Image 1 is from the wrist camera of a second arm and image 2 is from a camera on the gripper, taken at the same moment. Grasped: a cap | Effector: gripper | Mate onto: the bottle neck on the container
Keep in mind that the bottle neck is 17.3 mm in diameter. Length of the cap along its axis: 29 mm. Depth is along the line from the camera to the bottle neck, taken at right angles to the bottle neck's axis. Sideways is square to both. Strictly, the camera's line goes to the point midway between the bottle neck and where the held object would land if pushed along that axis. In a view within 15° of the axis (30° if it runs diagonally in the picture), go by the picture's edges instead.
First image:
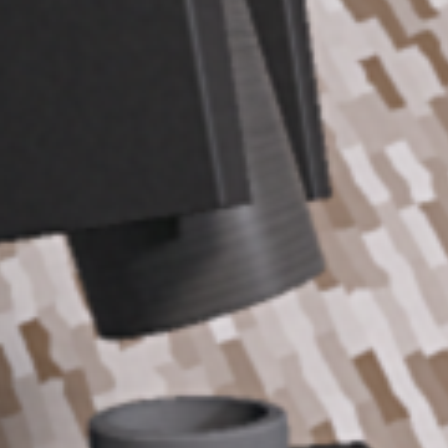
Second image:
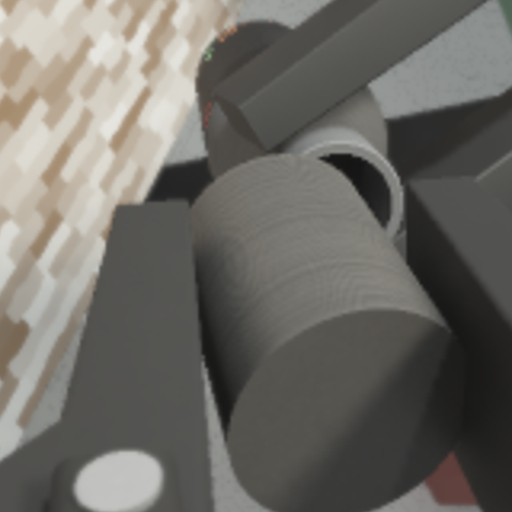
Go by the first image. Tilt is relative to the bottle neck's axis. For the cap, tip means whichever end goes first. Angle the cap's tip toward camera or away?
toward

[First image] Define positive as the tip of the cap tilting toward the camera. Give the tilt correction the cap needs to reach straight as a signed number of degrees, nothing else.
2

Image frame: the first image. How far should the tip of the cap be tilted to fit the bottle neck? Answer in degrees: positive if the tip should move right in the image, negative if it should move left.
-15°

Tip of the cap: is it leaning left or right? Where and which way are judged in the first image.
Right.

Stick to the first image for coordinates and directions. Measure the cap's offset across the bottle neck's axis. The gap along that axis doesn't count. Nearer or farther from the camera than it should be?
farther

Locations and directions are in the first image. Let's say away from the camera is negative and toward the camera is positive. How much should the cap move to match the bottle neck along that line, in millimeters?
+9.1 mm

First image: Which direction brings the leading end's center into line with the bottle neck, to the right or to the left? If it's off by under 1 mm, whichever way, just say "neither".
left

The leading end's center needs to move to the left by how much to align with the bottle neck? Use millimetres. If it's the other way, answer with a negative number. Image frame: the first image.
2.7
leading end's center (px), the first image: (211, 301)
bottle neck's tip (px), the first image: (187, 413)
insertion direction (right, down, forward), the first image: [0.05, 1.00, 0.05]
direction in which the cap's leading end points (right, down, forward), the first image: [0.31, 0.95, 0.08]
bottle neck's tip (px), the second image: (338, 207)
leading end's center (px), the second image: (273, 240)
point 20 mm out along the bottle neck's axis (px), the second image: (374, 263)
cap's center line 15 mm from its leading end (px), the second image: (309, 319)
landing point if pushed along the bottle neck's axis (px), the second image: (265, 216)
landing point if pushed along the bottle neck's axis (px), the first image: (215, 393)

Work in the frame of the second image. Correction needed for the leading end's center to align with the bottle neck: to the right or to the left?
right

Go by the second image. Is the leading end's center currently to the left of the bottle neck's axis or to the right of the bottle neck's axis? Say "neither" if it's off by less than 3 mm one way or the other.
left
